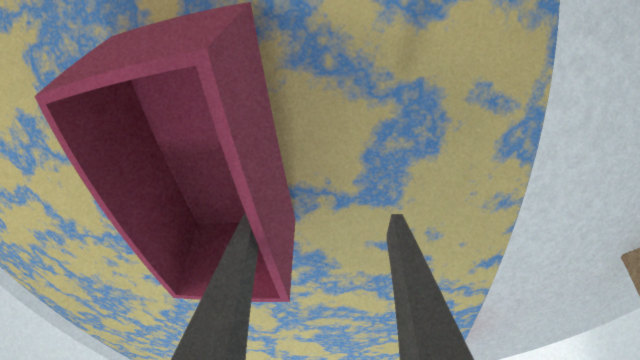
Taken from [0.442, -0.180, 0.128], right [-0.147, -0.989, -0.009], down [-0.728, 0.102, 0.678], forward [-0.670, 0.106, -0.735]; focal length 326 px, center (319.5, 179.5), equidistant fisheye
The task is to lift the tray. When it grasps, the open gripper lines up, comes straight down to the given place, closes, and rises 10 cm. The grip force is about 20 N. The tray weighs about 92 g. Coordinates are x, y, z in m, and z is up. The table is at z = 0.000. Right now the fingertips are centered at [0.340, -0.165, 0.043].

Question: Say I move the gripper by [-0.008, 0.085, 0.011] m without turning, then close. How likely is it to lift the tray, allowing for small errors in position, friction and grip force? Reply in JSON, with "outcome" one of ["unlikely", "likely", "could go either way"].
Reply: {"outcome": "could go either way"}

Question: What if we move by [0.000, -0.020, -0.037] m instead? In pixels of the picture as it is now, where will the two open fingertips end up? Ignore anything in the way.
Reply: [308, 161] and [417, 162]

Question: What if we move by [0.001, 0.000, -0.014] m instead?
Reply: [261, 197] and [384, 197]
